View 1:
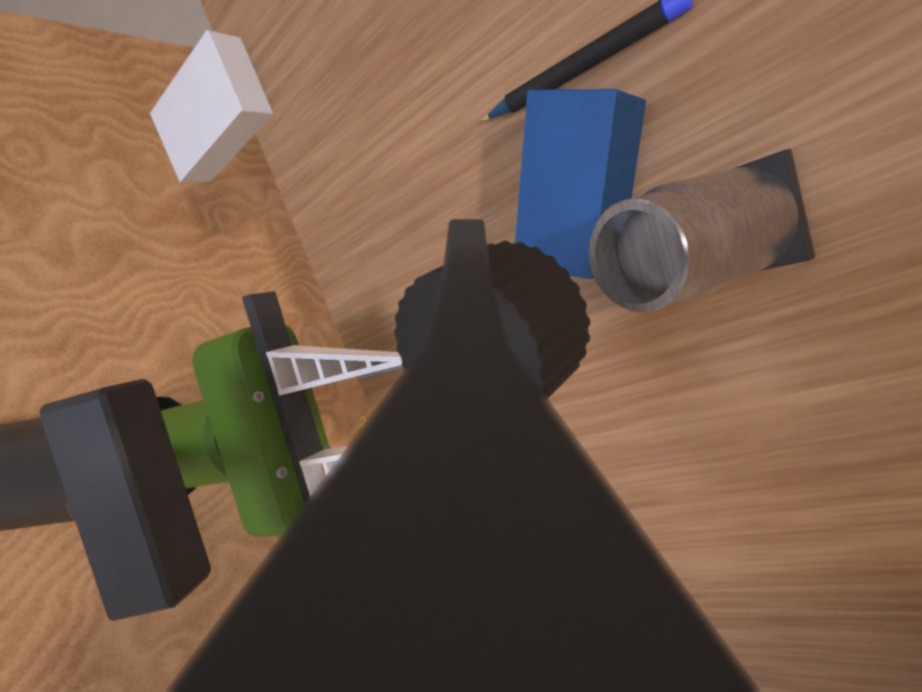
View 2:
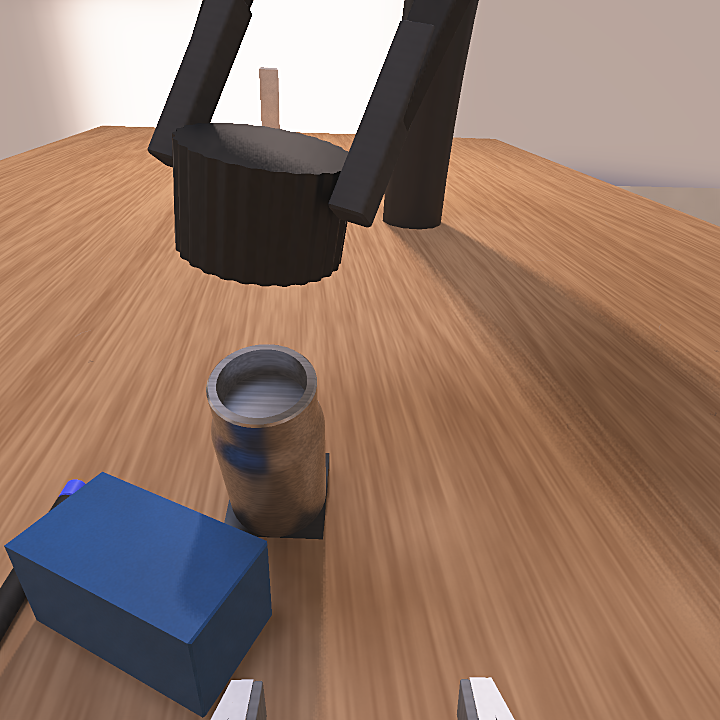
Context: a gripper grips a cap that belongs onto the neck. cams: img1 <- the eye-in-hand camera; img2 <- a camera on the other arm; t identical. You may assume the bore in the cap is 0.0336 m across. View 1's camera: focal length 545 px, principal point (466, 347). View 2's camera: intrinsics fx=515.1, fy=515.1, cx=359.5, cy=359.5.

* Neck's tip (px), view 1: (633, 257)
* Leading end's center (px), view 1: (516, 318)
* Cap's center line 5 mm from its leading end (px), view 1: (506, 325)
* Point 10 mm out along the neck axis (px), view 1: (612, 264)
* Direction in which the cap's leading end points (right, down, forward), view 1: [0.56, -0.39, 0.73]
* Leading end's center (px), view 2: (260, 248)
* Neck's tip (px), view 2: (262, 381)
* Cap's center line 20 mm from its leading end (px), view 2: (267, 159)
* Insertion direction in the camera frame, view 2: [-0.04, 0.68, 0.73]
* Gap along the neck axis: 48.5 mm
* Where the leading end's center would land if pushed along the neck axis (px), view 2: (277, 385)
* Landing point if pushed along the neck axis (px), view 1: (634, 274)
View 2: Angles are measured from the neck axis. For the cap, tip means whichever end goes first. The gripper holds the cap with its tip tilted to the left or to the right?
The tip is tilted to the left.
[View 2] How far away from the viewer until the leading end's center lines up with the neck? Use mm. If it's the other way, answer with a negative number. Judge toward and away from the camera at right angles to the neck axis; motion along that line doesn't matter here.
2.2
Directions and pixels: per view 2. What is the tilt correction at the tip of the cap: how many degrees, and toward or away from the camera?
11° away from the camera
